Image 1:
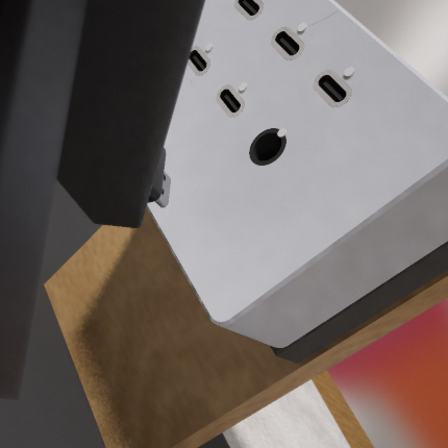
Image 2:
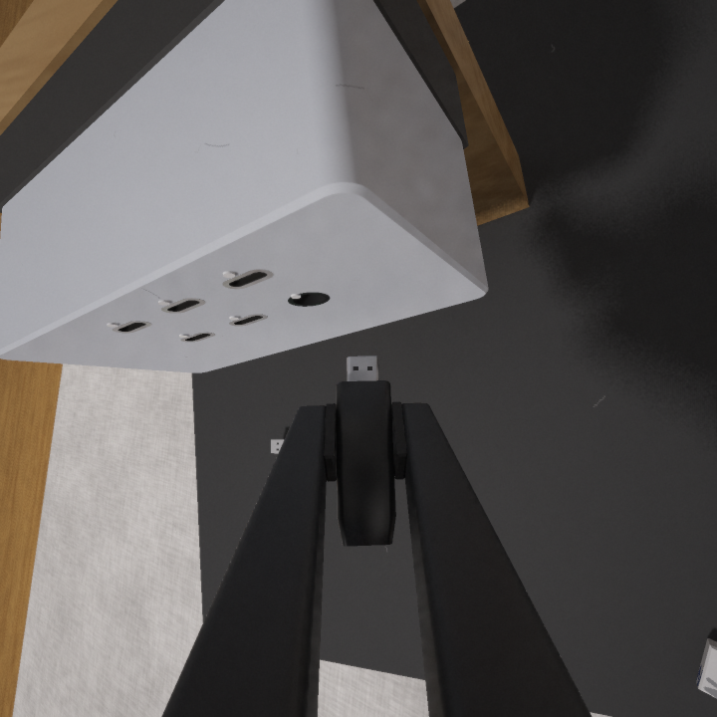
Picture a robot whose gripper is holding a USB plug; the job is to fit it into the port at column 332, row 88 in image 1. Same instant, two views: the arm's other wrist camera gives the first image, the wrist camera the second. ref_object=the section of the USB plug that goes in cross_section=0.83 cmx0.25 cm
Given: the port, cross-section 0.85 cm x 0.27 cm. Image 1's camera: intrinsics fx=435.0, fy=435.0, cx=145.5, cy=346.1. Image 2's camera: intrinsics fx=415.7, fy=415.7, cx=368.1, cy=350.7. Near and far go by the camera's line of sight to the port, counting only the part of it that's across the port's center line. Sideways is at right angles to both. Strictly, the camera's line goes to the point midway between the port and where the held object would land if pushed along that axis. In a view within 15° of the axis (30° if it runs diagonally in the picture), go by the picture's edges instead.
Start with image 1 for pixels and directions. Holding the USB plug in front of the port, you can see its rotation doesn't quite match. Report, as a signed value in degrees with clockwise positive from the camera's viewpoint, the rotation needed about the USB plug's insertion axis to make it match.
-33 degrees

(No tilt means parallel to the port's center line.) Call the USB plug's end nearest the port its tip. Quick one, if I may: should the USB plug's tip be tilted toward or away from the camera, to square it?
Away

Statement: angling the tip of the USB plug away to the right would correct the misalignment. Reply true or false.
true

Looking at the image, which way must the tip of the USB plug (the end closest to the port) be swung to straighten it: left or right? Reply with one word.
right

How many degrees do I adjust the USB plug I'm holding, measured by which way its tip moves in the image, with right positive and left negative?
6°

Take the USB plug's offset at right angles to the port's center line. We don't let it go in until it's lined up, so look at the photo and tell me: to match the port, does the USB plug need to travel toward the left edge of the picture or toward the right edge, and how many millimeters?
Toward the right edge, 40.7 mm

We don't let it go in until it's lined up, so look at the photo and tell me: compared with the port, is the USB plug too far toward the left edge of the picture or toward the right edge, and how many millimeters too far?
Toward the left edge, 40.7 mm
